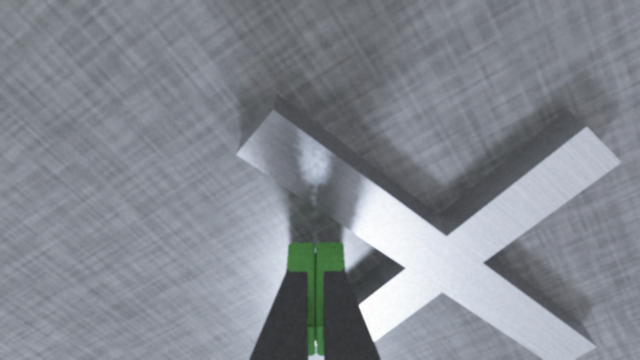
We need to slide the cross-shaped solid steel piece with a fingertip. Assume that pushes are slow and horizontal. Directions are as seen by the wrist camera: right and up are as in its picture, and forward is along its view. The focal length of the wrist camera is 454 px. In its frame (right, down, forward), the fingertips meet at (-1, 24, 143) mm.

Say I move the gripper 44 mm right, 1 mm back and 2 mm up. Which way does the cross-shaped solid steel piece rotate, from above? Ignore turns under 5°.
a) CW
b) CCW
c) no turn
c
